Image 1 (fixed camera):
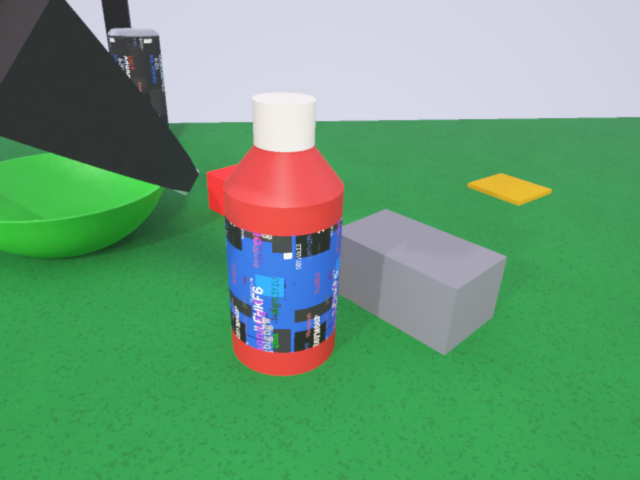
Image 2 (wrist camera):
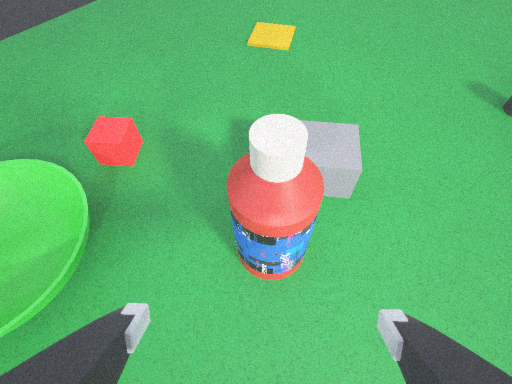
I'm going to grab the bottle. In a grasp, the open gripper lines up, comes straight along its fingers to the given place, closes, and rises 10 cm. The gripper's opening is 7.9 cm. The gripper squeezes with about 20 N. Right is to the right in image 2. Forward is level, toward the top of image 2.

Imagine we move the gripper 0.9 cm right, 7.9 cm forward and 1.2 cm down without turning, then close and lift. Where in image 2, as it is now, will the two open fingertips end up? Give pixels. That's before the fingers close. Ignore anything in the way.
(204, 161) and (352, 162)

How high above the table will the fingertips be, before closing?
11.3 cm

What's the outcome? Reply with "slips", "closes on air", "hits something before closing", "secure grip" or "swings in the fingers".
secure grip
